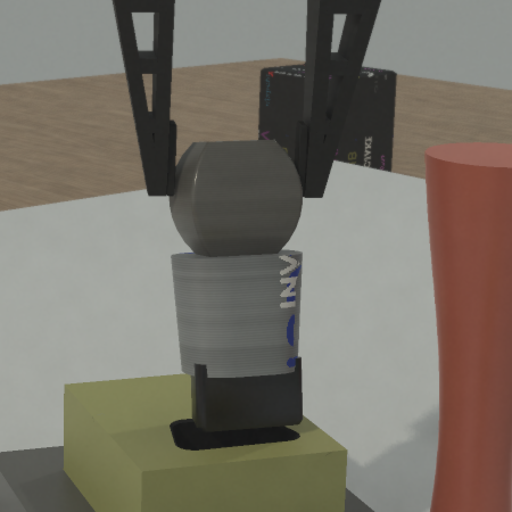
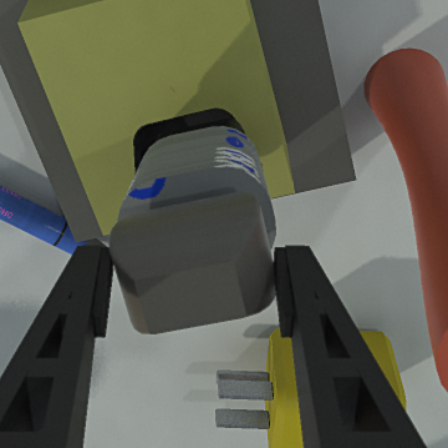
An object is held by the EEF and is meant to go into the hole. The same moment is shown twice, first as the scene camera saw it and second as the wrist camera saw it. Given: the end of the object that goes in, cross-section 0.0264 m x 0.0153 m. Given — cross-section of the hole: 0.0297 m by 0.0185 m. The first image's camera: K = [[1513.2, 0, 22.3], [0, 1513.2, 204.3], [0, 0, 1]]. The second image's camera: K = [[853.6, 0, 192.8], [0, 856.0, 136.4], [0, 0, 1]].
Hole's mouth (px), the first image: (228, 430)
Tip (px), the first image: (240, 423)
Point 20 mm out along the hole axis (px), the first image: (230, 350)
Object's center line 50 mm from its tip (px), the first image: (235, 213)
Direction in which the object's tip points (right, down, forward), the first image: [0.03, 1.00, 0.04]
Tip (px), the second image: (203, 152)
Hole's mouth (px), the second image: (190, 151)
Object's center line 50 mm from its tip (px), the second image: (194, 250)
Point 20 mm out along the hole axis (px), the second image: (189, 197)
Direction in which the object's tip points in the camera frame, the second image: [0.04, -0.34, 0.94]
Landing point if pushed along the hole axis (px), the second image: (203, 149)
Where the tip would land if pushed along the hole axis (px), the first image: (240, 429)
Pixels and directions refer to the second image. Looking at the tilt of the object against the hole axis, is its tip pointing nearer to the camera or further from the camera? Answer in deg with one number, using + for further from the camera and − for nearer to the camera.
10
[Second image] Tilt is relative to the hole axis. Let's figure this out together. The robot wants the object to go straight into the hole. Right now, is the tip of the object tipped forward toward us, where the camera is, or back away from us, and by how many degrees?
Back away from us, 10 degrees.
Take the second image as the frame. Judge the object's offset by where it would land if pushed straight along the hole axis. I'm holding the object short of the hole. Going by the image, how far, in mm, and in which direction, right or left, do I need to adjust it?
3.0 mm, left
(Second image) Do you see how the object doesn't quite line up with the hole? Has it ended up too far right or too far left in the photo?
It's ended up too far right.
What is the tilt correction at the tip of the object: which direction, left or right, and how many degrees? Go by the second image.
Left, 2°
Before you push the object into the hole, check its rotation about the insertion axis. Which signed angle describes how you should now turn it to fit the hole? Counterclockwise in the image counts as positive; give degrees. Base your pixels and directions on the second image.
+2°
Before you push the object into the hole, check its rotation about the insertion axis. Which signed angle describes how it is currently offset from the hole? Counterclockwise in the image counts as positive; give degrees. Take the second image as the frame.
-2°
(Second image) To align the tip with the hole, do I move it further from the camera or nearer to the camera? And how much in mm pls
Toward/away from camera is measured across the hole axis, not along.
Further, 0.6 mm
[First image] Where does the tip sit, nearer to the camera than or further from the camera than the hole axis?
Further
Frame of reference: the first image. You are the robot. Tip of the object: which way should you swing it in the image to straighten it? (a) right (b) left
b
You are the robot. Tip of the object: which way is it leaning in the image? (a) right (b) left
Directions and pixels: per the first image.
a
